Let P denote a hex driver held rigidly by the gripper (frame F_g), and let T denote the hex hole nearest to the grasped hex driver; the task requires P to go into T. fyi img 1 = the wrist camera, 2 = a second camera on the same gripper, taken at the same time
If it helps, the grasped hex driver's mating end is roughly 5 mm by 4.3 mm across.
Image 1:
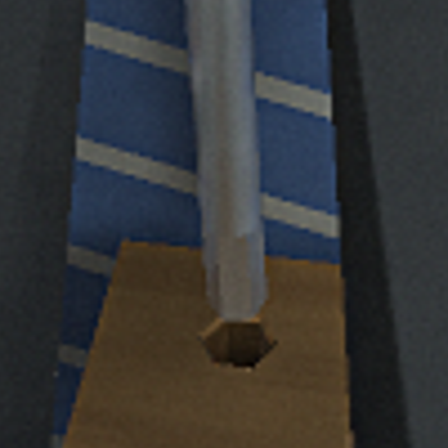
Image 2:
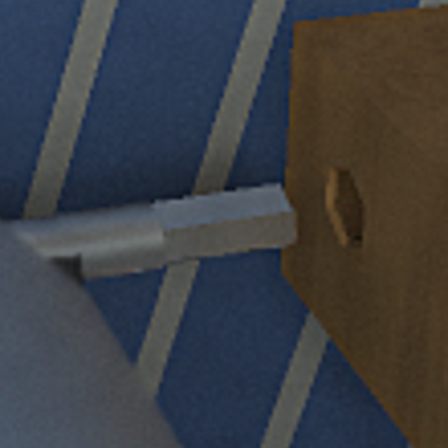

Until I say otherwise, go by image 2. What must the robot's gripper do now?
Turn the hex driver 9° clockwise, as seen from its tail end. Then guide it straight in.
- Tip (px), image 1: (237, 303)
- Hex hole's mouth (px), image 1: (238, 339)
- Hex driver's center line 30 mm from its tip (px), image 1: (219, 24)
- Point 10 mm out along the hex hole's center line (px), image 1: (236, 256)
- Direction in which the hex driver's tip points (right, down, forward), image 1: [0.05, 0.84, 0.54]
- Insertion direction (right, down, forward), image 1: [0.01, 0.84, 0.55]
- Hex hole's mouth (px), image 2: (344, 206)
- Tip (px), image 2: (285, 214)
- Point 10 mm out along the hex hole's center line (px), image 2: (213, 222)
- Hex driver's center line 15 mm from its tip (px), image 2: (87, 244)
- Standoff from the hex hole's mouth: 4.6 mm
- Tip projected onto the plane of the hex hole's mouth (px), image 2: (345, 207)
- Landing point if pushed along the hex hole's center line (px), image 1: (237, 340)
